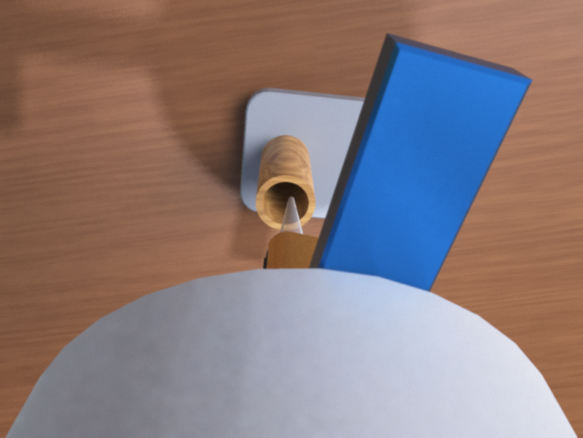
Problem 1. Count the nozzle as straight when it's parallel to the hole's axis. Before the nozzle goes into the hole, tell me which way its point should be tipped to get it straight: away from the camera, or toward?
Away
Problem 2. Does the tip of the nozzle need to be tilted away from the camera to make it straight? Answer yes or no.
yes
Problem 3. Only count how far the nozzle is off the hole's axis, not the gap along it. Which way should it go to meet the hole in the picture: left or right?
Left
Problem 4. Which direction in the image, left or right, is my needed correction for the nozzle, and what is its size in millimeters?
Left, 1.9 mm
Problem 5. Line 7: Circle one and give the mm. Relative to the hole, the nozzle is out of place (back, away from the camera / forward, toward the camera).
Forward, toward the camera, 4.5 mm
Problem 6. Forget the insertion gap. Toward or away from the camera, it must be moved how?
Away from the camera
